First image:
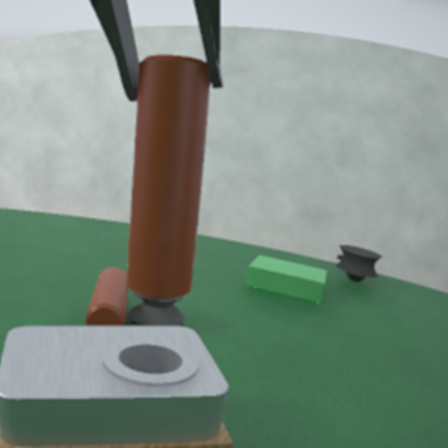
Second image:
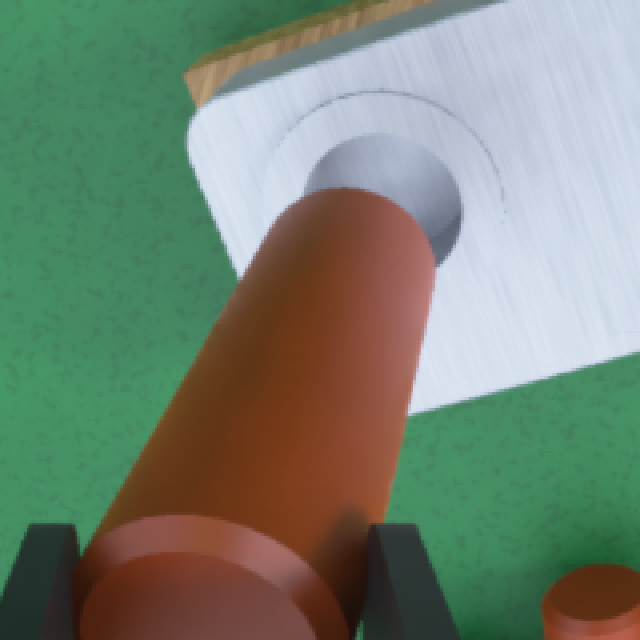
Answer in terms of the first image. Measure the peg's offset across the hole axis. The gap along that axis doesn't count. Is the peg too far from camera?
No
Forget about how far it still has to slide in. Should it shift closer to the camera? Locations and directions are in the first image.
No
